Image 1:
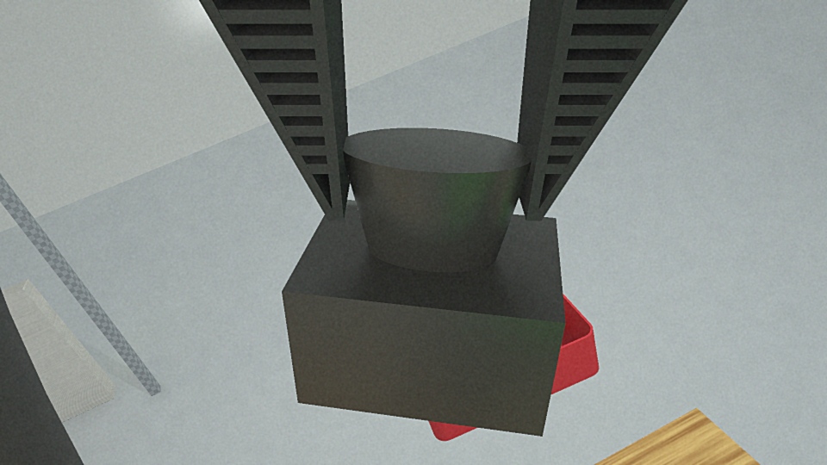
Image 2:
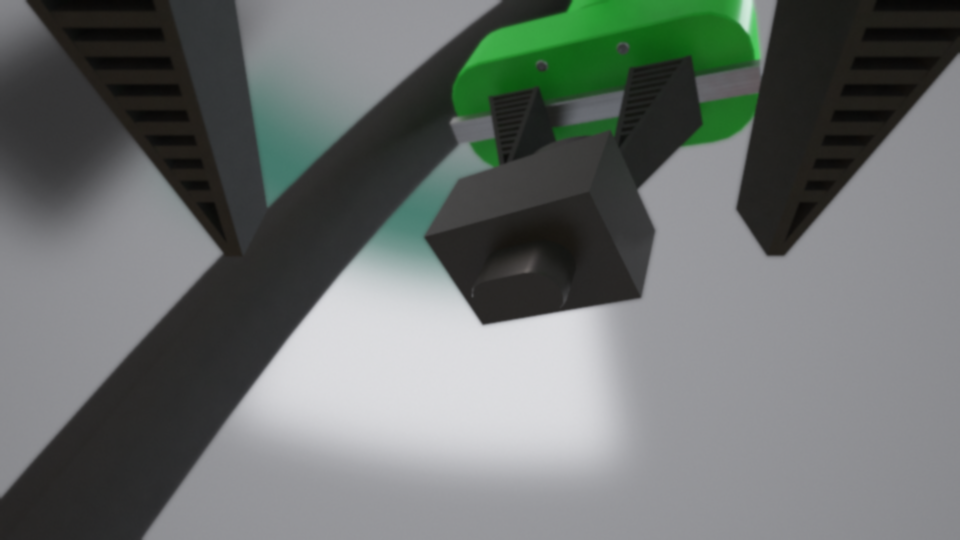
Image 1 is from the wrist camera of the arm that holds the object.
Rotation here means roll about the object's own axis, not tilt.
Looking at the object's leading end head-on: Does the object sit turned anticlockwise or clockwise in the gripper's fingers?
anticlockwise
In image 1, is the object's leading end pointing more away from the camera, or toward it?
away
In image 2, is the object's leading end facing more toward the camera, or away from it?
toward
